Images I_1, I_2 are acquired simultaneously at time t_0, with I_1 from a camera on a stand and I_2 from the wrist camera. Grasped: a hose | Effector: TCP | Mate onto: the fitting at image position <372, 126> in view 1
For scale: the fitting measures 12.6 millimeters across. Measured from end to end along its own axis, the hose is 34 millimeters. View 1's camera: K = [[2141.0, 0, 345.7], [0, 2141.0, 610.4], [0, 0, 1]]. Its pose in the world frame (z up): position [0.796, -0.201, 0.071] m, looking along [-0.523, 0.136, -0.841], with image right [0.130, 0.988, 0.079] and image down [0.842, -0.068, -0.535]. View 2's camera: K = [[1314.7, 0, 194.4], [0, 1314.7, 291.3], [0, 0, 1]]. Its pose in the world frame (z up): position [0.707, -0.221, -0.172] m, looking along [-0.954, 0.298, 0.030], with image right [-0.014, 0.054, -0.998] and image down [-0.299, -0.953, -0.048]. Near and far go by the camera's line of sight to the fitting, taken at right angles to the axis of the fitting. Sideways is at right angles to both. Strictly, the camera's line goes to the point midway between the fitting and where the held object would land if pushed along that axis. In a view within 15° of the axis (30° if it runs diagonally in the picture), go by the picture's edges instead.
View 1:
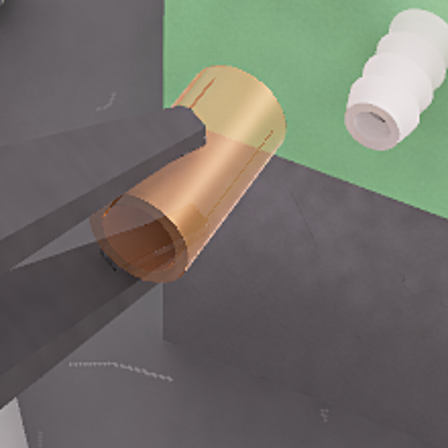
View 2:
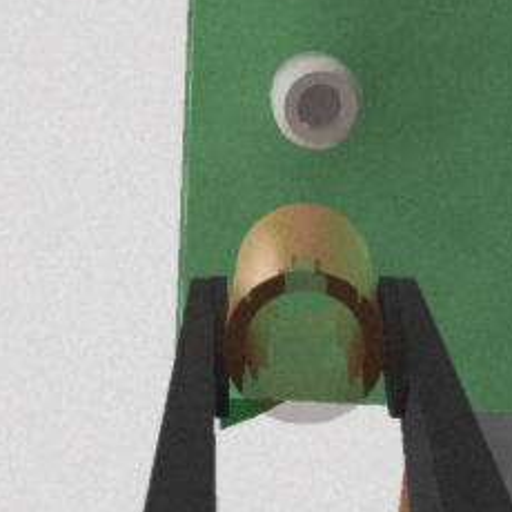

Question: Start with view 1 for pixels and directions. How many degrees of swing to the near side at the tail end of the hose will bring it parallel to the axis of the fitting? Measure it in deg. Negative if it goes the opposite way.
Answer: -1
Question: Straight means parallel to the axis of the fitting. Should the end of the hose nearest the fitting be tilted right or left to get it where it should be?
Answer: left
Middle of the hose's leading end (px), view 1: (239, 109)
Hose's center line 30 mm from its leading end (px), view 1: (150, 224)
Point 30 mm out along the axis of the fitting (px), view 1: (298, 249)
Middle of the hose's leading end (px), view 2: (303, 267)
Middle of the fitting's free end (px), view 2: (320, 107)
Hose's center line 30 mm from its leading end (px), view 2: (304, 338)
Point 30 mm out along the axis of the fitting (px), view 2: (334, 132)
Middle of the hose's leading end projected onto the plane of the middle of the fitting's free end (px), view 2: (301, 255)
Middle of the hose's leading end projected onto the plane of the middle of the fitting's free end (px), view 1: (259, 79)
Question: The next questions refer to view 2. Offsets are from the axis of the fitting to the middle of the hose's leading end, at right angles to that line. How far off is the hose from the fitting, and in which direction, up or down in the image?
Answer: 20 mm down
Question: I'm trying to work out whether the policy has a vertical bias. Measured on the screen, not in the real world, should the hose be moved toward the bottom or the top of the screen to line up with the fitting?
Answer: Top
